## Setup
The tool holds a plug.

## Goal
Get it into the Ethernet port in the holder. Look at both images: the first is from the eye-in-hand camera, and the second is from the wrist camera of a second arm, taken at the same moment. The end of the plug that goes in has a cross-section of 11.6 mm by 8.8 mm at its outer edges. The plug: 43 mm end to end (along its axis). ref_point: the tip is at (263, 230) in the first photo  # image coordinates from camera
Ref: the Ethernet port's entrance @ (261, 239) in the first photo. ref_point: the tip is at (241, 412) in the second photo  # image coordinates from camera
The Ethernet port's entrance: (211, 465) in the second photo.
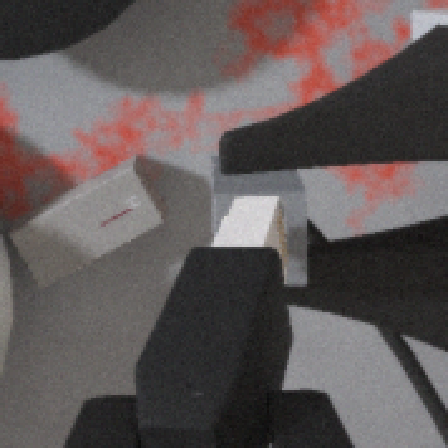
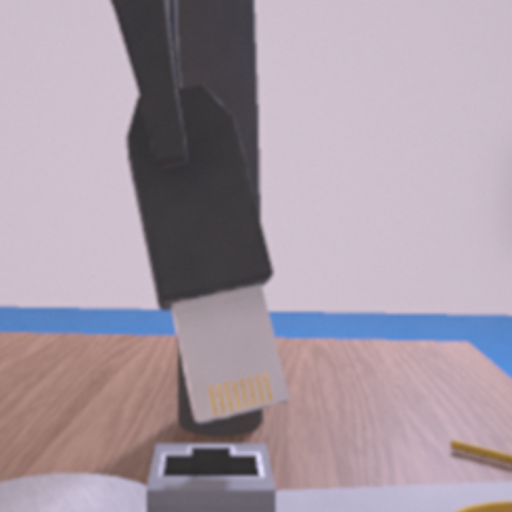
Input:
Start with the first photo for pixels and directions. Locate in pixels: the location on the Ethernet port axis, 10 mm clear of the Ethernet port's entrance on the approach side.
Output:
(266, 264)

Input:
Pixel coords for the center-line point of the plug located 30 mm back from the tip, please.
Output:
(214, 374)

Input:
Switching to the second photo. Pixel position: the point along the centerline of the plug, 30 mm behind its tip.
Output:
(190, 188)

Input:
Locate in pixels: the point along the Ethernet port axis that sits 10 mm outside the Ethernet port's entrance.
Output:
(211, 385)

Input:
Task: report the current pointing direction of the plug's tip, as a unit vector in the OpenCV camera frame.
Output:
[0.22, 0.94, -0.26]

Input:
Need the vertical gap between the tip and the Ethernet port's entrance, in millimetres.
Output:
6.6 mm

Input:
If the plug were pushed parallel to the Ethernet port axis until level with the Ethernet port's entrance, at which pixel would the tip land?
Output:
(241, 464)

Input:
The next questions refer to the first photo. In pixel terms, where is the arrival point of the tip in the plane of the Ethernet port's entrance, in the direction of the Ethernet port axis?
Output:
(259, 215)

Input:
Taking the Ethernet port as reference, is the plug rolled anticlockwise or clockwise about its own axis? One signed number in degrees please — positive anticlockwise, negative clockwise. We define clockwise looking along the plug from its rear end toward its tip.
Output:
7

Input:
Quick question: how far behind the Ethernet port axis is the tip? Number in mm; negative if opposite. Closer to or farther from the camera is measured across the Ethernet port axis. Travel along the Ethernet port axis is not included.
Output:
-3.8

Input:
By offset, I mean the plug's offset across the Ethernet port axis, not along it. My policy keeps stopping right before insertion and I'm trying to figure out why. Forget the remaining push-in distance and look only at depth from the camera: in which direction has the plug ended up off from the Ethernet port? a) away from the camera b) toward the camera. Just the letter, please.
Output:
b

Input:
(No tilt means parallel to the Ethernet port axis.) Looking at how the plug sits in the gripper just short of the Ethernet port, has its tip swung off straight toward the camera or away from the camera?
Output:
Its tip has swung 10° toward the camera.

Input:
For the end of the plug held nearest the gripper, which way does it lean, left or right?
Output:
left

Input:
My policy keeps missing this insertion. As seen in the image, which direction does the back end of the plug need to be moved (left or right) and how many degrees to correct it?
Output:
Right, 18 degrees
